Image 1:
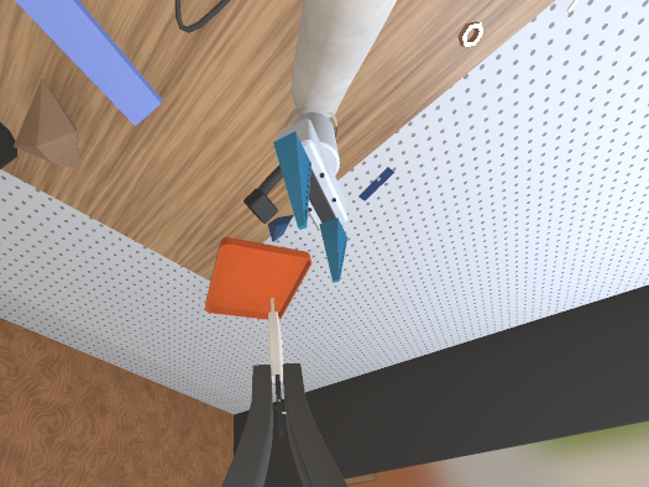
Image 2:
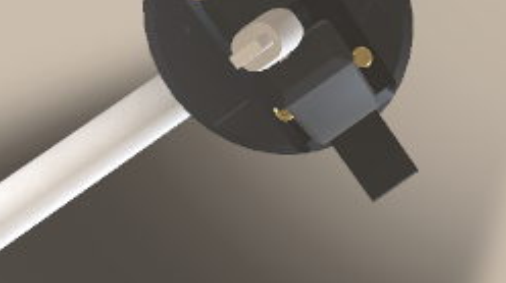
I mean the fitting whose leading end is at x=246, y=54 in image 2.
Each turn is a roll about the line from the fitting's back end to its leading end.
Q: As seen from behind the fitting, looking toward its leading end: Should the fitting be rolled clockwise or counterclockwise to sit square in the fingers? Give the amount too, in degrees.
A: Counterclockwise, 1°
